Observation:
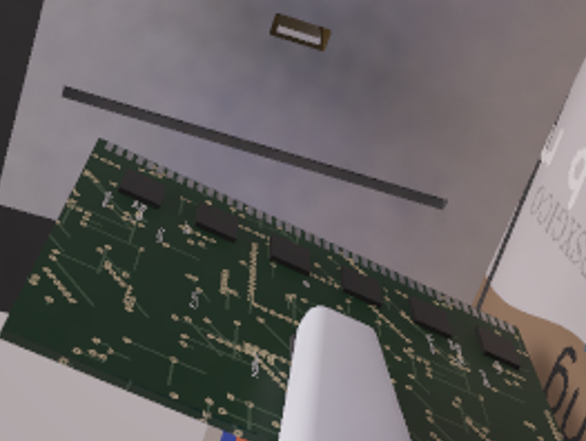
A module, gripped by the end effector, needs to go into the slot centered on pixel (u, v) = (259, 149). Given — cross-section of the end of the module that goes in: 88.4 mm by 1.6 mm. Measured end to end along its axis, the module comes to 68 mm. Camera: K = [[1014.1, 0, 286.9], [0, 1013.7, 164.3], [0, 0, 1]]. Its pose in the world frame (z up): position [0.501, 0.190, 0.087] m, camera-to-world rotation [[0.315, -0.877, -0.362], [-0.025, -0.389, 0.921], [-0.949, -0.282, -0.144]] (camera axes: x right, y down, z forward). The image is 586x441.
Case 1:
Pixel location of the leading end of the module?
(314, 238)
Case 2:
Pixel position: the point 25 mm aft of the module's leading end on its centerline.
(317, 303)
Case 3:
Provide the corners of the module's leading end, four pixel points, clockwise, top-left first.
(110, 141), (507, 322), (503, 328), (106, 149)
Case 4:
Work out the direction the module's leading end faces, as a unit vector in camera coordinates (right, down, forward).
[0.00, -0.36, 0.93]
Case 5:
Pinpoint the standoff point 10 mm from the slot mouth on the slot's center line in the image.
(259, 167)
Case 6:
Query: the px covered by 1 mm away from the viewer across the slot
4.2
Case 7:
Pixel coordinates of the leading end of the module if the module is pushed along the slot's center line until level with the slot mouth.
(305, 160)
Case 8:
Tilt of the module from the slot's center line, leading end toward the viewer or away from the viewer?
Away
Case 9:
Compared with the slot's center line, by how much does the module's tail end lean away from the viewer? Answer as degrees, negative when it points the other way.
-2
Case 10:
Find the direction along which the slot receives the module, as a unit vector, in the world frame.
[0.00, 1.00, 0.00]
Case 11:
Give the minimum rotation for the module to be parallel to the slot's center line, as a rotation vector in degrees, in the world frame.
[2, 0, -1]
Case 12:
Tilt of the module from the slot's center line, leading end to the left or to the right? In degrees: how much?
Right, 1°
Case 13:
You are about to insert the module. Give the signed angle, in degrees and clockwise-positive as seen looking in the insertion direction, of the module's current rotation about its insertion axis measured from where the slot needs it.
+8°
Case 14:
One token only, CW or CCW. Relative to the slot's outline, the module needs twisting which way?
CCW
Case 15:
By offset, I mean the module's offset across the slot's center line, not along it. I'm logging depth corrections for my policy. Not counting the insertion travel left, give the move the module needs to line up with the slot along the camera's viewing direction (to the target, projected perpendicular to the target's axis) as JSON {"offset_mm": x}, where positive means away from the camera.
{"offset_mm": -3.1}
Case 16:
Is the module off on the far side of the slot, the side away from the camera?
Yes
